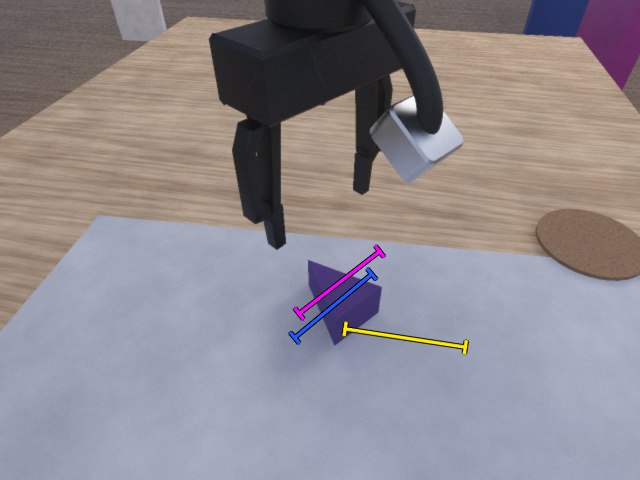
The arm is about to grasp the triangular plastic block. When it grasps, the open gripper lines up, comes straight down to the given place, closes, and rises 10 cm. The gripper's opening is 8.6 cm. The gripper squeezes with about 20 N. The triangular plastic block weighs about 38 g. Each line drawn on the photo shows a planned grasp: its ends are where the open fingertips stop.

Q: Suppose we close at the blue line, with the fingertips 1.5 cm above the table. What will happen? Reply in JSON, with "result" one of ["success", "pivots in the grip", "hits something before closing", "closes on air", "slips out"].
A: {"result": "success"}
